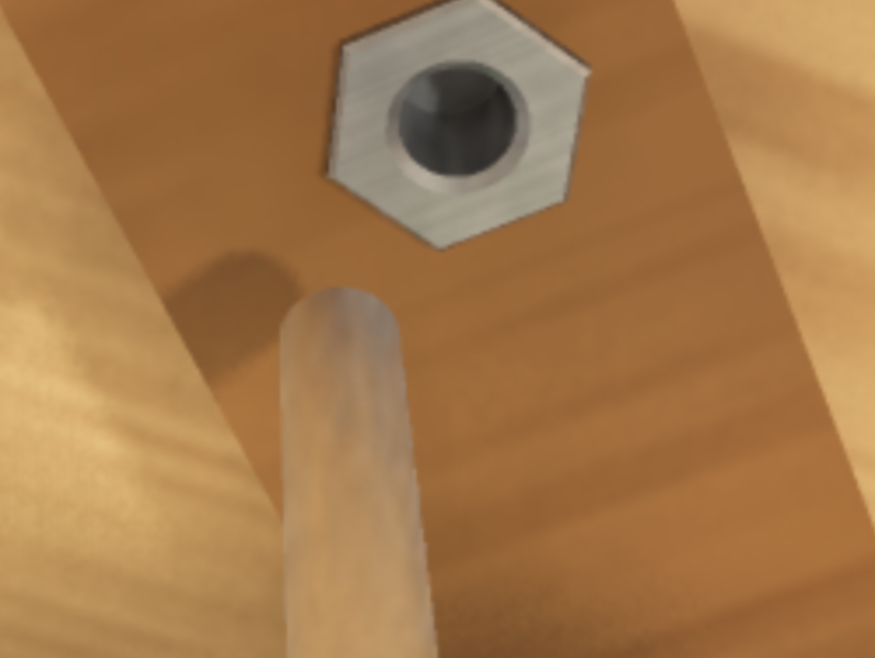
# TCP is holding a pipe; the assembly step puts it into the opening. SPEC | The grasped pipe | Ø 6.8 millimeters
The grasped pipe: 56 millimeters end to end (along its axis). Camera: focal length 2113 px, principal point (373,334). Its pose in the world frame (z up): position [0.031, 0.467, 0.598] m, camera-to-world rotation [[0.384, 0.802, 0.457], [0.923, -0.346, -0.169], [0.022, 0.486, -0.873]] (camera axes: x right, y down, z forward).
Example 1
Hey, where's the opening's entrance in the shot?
(458,128)
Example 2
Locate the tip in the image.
(339,339)
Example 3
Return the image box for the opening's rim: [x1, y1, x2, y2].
[398, 72, 517, 182]
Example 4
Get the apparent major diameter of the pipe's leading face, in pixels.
120 px
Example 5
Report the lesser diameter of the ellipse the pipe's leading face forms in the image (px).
102 px
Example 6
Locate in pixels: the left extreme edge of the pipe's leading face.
(279,344)
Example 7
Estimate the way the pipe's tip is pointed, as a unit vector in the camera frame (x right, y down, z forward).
[-0.05, -0.51, 0.86]
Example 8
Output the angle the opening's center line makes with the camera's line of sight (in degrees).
23.8°
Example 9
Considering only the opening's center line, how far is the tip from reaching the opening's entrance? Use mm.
10.4 mm
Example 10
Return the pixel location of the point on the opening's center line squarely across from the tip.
(469,204)
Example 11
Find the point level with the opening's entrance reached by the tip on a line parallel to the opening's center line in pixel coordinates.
(338,256)
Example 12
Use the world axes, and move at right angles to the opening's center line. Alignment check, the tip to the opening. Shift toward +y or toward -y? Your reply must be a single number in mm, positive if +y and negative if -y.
9.9
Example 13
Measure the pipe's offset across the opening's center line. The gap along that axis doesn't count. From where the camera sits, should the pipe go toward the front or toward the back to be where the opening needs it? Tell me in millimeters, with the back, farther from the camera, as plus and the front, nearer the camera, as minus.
-7.8 mm
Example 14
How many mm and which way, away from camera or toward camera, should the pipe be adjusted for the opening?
7.8 mm toward the camera.
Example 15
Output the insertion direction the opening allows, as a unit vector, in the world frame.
[0.00, 0.00, -1.00]
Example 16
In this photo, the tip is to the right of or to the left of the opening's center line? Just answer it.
left
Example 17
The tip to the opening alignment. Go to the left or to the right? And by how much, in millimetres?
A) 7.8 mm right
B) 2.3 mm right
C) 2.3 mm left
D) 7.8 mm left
A
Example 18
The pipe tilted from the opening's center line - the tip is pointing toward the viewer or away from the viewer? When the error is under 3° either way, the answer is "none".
none
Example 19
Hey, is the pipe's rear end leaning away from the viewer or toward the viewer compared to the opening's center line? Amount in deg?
away, 2.0°
